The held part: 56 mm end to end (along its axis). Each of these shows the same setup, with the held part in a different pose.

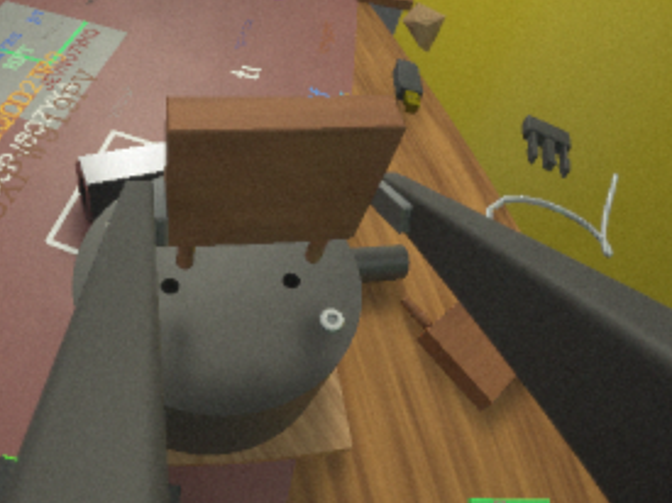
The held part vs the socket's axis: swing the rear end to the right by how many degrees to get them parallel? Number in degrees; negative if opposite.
-1
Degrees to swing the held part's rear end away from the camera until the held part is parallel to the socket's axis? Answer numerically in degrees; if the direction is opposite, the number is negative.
4
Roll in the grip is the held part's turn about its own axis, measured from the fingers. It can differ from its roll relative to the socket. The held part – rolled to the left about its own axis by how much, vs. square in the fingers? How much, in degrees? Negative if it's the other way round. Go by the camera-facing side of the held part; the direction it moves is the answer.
0
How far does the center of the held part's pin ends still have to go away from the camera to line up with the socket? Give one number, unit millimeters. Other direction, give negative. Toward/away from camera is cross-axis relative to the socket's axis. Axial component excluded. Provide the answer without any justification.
-1.3
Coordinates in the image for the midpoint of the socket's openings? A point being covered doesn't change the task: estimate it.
[231, 284]

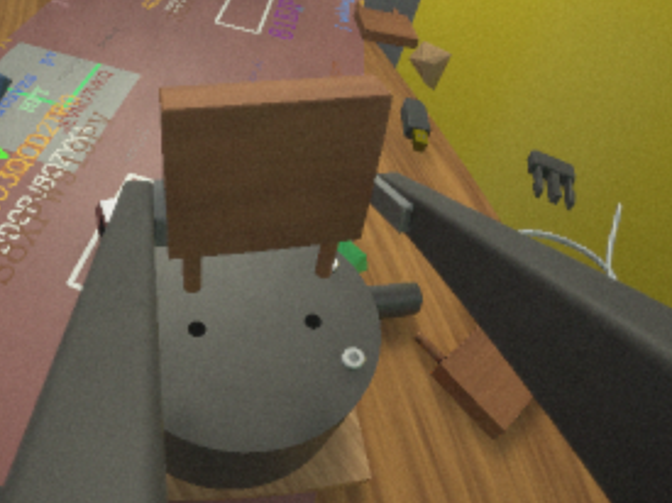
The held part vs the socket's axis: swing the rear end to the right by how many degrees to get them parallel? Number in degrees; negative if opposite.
5
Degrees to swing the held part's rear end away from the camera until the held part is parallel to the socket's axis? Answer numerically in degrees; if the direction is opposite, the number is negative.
-5
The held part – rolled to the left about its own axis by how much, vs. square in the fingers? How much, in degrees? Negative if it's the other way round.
-2
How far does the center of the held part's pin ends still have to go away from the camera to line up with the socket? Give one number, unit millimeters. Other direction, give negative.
0.9
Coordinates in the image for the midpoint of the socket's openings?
[256, 326]

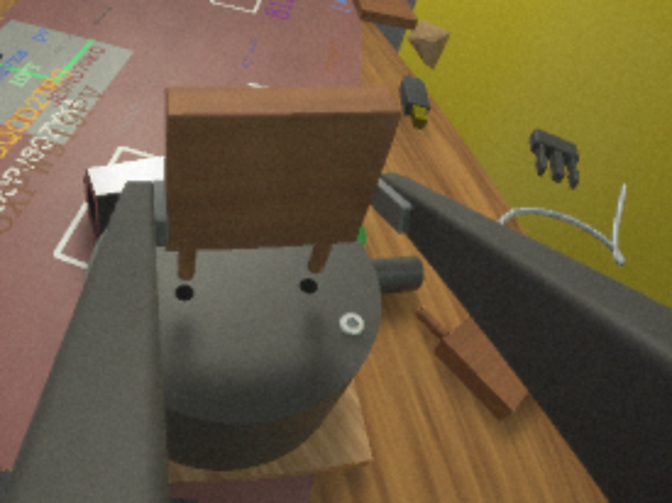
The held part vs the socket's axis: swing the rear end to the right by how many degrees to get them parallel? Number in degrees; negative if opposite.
0
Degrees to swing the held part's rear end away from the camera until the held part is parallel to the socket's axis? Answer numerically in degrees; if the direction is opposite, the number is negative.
0
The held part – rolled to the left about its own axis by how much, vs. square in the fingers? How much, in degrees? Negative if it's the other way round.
0
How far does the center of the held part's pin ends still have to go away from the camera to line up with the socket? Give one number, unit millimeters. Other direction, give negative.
0.0
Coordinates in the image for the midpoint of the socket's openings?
[247, 290]

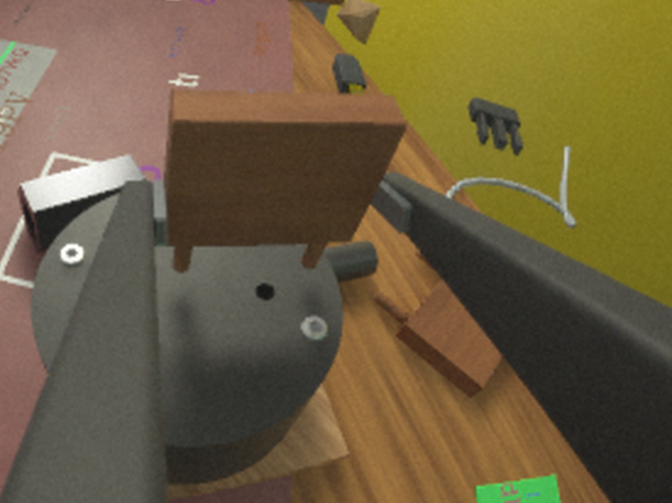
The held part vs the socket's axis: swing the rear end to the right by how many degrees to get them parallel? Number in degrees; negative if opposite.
-2
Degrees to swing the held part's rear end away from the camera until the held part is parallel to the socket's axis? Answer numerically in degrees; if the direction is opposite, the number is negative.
2
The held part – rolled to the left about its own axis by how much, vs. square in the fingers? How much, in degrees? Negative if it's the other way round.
0
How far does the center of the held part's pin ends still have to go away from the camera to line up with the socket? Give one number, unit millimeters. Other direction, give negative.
-10.1
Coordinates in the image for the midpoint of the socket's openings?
[202, 302]

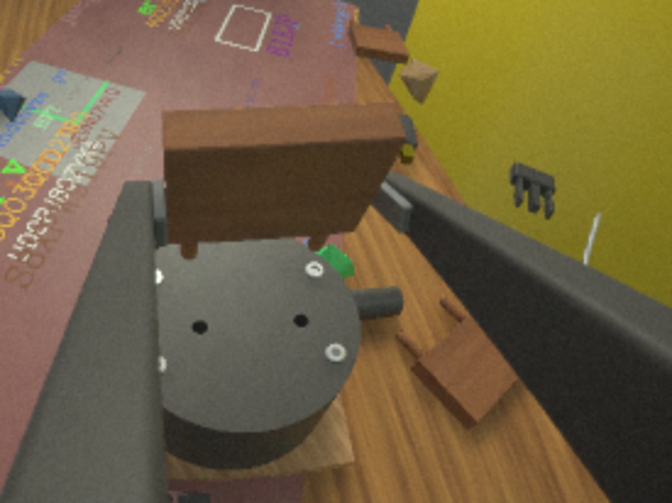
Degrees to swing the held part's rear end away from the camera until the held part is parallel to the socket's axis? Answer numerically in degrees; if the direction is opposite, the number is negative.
14
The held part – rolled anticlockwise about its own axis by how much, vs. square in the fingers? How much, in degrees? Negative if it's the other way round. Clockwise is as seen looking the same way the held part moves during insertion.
0
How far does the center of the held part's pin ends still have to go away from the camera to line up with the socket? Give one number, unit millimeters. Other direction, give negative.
4.2
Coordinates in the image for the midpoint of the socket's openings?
[251, 324]

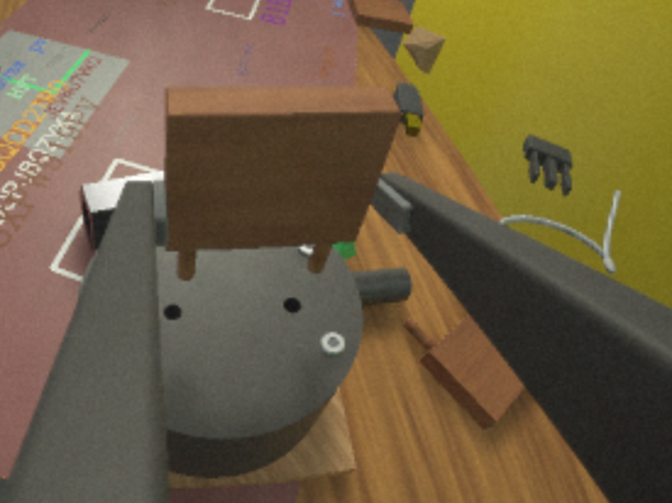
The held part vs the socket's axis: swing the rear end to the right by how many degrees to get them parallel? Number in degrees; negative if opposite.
0
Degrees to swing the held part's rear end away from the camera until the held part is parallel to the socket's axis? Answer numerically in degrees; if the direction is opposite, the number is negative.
-1
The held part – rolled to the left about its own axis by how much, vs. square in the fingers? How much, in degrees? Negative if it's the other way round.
0
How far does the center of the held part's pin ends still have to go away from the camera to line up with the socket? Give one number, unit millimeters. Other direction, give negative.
-1.5
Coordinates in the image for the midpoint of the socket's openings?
[233, 309]

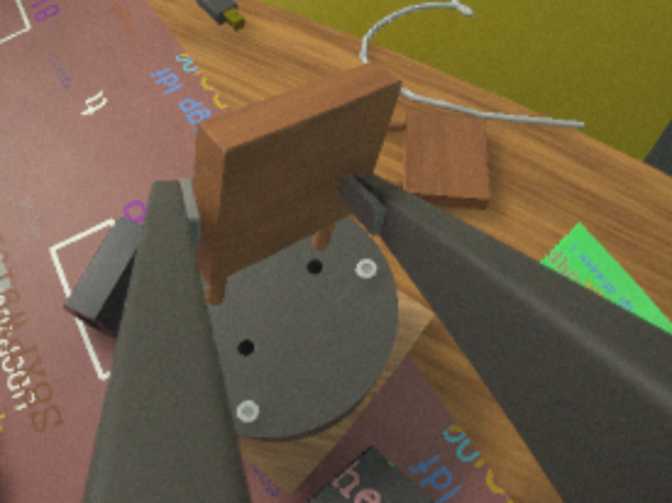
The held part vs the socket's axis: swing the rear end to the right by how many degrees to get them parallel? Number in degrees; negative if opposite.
-18
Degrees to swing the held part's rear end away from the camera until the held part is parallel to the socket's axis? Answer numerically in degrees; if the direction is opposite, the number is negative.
-13
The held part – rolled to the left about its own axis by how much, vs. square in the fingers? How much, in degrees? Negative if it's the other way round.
-27
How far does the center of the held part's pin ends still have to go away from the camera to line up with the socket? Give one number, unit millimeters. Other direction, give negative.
-0.1
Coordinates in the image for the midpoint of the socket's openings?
[281, 307]

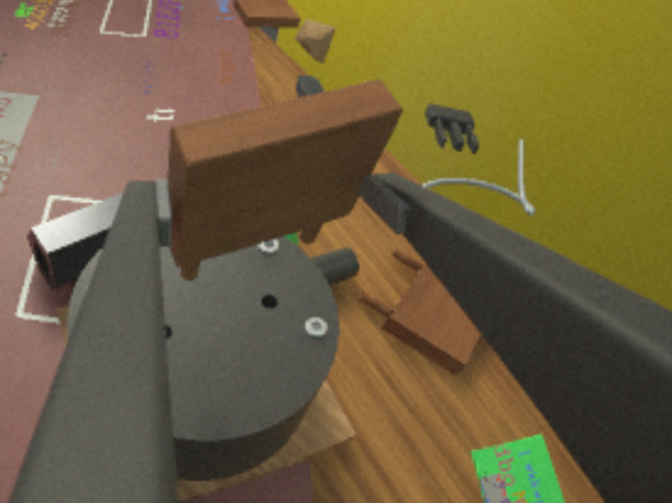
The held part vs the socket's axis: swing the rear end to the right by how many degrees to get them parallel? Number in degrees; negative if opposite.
-4
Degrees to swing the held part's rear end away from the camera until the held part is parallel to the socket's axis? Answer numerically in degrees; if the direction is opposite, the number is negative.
10
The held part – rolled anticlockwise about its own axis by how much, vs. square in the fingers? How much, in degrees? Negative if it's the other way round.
16
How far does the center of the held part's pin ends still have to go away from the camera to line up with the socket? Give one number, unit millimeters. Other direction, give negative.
-3.2
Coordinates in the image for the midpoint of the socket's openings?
[217, 317]
